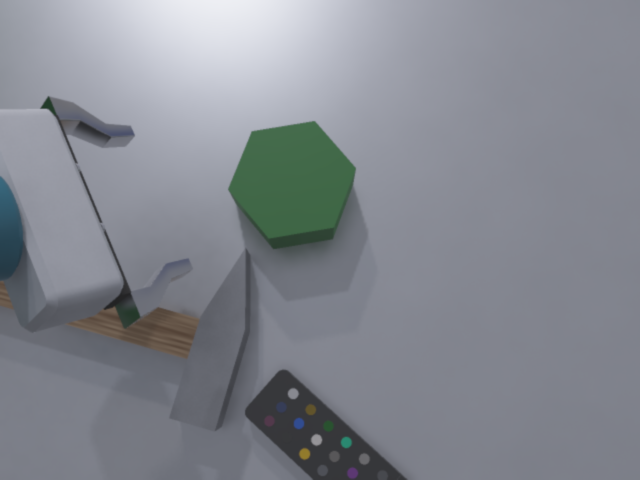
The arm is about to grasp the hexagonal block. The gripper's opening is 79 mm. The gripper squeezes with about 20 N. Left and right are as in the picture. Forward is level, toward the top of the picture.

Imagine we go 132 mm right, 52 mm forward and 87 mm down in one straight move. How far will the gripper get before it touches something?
About 116 mm
